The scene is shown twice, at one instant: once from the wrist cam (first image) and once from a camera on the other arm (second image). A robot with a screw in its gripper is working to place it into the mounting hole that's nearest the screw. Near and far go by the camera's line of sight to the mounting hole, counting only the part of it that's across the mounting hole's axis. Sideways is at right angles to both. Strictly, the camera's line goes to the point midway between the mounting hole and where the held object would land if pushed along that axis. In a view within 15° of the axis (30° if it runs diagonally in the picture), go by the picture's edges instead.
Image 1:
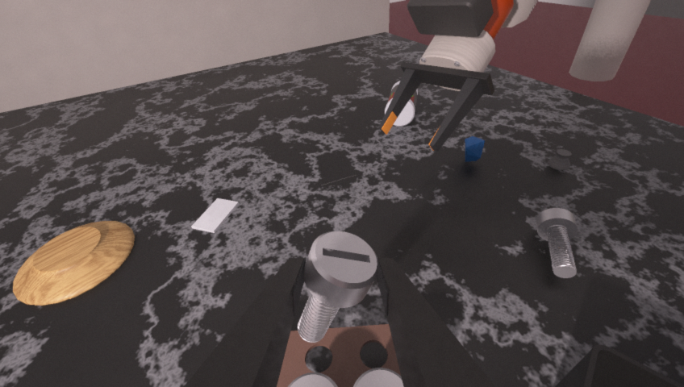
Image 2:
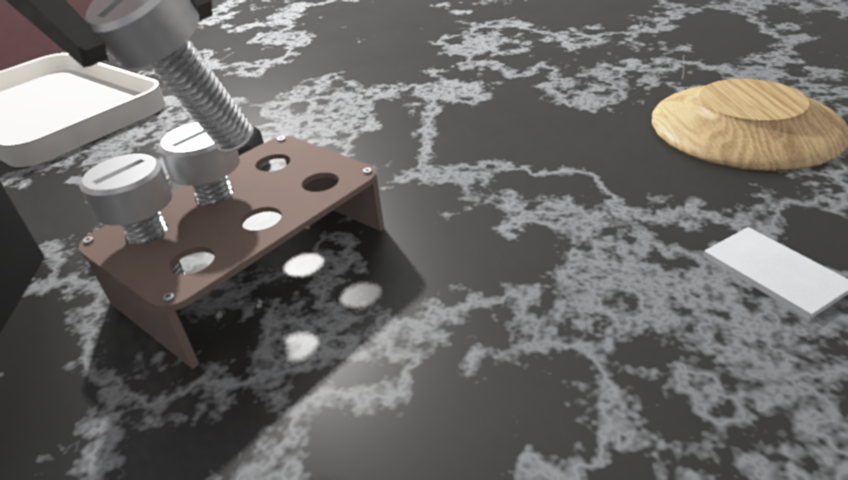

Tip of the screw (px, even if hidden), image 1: (311, 328)
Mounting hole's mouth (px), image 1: (318, 357)
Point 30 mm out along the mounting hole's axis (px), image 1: (312, 334)
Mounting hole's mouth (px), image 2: (261, 218)
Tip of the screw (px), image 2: (235, 137)
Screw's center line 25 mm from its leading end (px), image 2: (197, 88)
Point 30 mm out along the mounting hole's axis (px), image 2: (242, 155)
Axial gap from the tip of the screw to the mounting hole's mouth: 38 mm
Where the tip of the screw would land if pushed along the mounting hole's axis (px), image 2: (259, 217)
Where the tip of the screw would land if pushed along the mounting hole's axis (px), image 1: (319, 358)

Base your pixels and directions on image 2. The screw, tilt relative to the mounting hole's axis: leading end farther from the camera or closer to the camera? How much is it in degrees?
11 degrees farther

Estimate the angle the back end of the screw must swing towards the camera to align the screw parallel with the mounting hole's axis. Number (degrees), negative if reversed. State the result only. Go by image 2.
-11

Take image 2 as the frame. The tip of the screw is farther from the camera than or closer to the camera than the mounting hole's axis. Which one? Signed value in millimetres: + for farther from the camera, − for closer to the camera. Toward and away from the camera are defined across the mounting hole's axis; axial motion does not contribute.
0

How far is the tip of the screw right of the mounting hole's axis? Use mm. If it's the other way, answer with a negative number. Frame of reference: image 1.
0
